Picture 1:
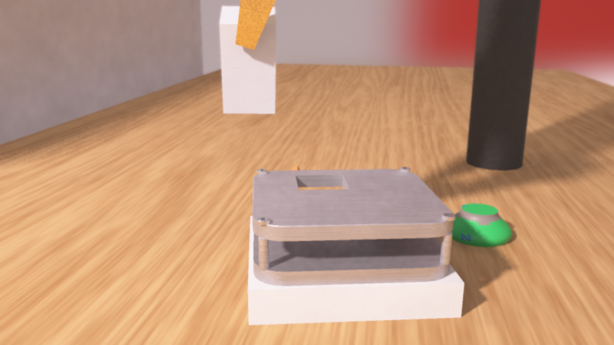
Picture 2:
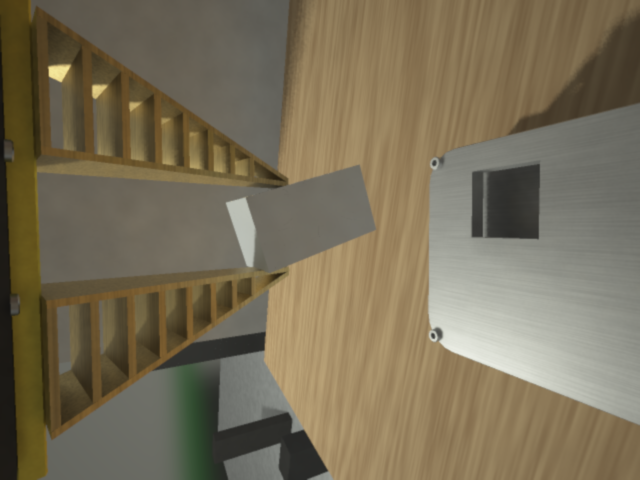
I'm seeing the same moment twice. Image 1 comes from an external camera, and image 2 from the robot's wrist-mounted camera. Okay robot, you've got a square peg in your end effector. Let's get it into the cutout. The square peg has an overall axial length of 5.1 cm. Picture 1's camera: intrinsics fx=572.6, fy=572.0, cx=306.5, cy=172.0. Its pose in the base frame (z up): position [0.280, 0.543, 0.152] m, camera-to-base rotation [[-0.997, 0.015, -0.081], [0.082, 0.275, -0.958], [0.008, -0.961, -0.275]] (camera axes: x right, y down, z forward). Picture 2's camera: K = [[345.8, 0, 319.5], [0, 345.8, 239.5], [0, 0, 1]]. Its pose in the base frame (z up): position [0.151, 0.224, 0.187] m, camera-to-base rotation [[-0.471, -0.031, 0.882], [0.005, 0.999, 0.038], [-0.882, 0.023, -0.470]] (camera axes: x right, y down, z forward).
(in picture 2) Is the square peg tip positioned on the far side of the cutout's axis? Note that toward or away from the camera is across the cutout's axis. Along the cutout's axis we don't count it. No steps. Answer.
Yes

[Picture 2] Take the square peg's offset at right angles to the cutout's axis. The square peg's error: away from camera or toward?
Away from the camera.

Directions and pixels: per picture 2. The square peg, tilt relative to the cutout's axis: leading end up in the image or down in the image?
Up

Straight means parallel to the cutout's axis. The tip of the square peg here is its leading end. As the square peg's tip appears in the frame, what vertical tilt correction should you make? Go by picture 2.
Tip tilted down

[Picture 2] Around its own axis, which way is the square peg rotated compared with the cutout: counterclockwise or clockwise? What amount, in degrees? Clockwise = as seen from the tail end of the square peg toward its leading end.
0 degrees
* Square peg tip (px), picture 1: (249, 101)
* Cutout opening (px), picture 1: (321, 182)
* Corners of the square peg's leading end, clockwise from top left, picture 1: (225, 91), (273, 91), (275, 113), (223, 113)
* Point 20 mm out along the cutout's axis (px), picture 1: (322, 149)
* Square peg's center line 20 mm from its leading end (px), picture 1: (249, 69)
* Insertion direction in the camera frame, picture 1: [-0.01, 0.96, 0.27]
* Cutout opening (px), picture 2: (502, 202)
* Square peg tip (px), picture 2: (349, 200)
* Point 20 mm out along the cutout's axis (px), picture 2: (470, 200)
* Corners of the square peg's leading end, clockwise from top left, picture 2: (325, 173), (359, 164), (376, 229), (341, 229)
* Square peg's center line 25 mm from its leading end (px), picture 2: (302, 216)
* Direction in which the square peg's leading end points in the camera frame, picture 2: [0.84, -0.32, 0.44]
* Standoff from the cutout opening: 48.4 mm
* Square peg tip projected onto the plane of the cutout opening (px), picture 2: (427, 203)
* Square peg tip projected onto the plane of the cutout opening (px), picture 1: (251, 182)

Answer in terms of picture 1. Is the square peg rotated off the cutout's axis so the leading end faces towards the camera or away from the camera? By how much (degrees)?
18 degrees away
